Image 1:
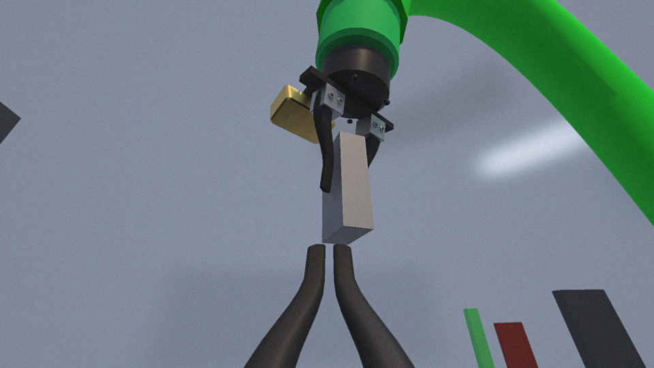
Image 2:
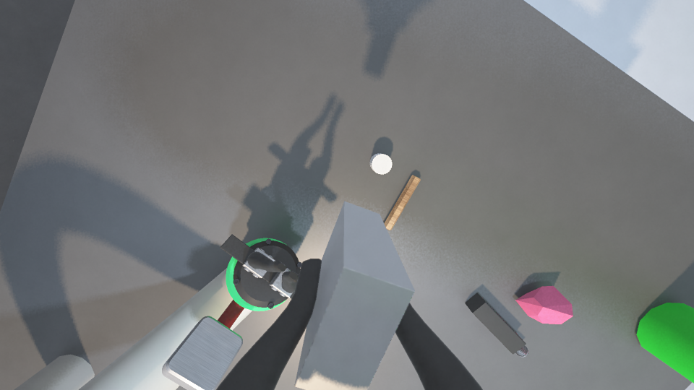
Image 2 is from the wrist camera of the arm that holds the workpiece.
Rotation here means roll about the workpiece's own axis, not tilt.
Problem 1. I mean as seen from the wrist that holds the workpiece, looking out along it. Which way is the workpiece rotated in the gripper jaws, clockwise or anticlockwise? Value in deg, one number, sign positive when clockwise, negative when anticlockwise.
21

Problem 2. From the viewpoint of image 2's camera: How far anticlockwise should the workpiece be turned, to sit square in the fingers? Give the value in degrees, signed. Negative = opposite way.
21
